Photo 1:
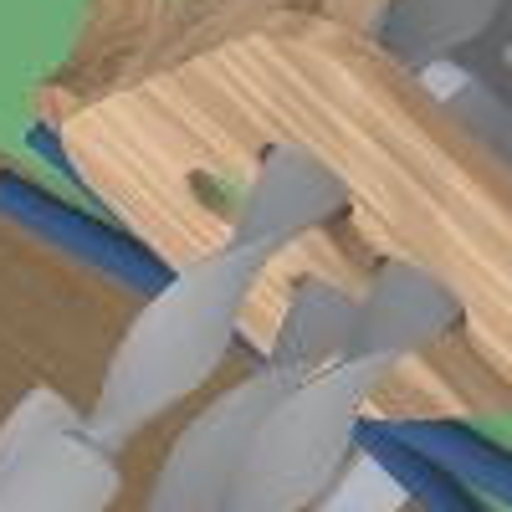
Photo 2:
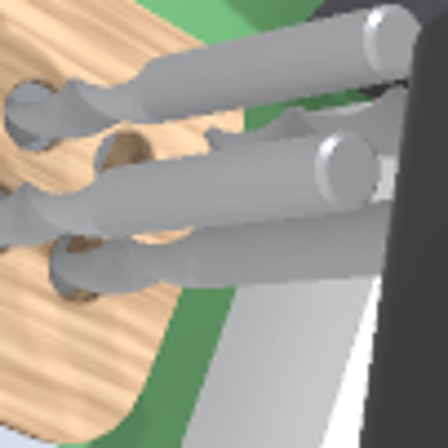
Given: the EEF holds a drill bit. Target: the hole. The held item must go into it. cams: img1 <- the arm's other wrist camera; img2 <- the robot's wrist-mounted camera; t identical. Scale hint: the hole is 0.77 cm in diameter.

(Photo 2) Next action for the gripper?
It's lined up and straight, so push it straight in.
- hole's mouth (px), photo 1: (226, 206)
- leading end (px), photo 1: (67, 412)
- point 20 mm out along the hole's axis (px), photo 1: (68, 403)
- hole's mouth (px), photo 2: (126, 164)
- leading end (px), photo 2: (226, 149)
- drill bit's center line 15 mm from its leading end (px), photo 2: (311, 135)
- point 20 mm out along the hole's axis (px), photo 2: (226, 148)
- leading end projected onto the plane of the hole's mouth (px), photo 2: (123, 166)
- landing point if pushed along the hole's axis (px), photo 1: (230, 207)
